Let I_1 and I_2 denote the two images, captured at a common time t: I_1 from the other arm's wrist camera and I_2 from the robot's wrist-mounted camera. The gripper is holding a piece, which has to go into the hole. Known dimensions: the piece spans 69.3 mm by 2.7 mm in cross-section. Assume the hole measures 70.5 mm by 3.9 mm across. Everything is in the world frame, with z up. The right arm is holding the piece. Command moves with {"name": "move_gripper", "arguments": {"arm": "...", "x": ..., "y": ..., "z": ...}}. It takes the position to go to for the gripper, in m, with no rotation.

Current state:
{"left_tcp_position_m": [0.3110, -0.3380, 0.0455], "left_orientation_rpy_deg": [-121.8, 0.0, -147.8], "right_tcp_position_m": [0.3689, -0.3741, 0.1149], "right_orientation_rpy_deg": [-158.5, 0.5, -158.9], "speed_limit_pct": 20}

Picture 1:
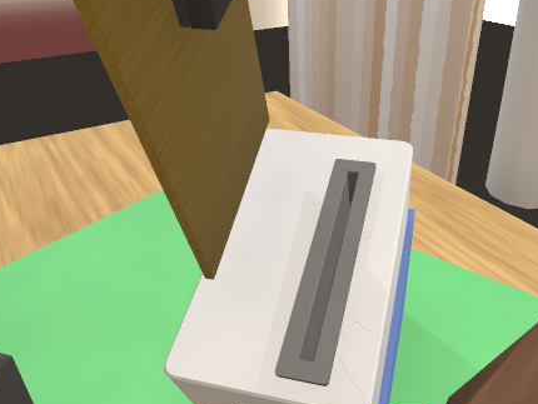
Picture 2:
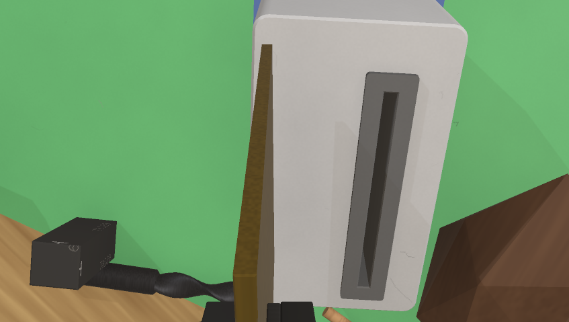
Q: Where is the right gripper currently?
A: [0.3689, -0.3741, 0.1149]
